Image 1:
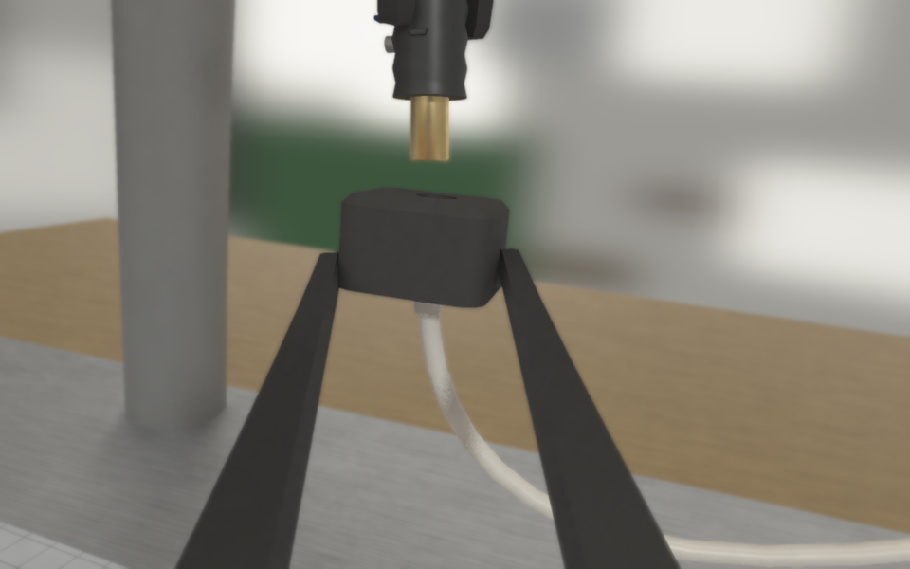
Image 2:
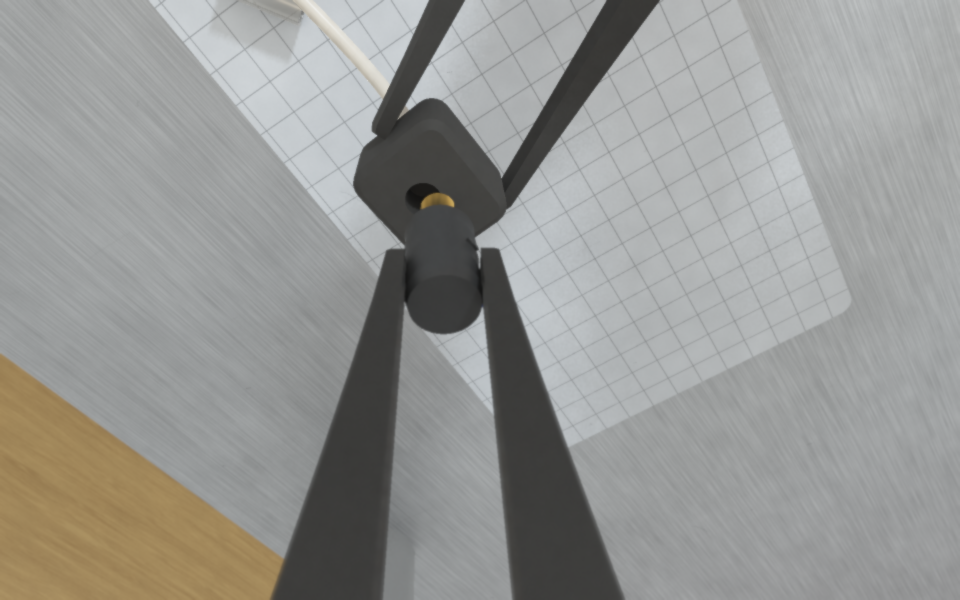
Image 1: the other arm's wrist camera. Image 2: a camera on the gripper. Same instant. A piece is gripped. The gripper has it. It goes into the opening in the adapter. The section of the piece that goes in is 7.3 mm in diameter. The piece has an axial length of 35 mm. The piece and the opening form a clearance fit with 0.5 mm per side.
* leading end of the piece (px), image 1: [429, 160]
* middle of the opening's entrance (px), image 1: [436, 196]
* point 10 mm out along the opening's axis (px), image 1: [440, 144]
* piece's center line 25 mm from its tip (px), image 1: [430, 20]
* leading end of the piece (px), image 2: [437, 207]
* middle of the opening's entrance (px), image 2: [423, 200]
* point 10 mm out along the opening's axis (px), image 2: [422, 219]
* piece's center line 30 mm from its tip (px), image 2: [443, 290]
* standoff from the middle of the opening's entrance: 6.9 mm
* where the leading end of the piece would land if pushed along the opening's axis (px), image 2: [437, 194]
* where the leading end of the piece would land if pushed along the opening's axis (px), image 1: [427, 197]

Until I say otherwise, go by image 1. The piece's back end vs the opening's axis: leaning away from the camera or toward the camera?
away

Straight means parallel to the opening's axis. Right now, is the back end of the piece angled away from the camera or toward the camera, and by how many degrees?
Away from the camera, 3 degrees

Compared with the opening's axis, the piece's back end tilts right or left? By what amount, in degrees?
left, 4 degrees

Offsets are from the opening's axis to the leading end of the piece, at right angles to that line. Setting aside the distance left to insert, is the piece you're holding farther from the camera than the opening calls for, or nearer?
Nearer

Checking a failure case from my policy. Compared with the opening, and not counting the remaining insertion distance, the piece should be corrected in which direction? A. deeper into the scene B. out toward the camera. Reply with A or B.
A
